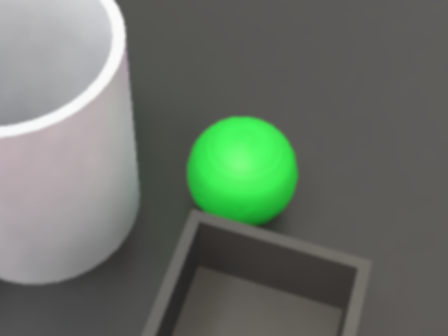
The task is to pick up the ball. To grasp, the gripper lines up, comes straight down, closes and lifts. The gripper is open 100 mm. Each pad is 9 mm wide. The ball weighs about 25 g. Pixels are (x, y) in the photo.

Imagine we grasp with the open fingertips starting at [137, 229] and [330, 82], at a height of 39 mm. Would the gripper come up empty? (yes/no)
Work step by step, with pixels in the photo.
Way in: clear.
The fingers overlap it by 4 mm from their tips.
They meet a corner or a slope.
That's too steep for friction to hold.
Answer: yes
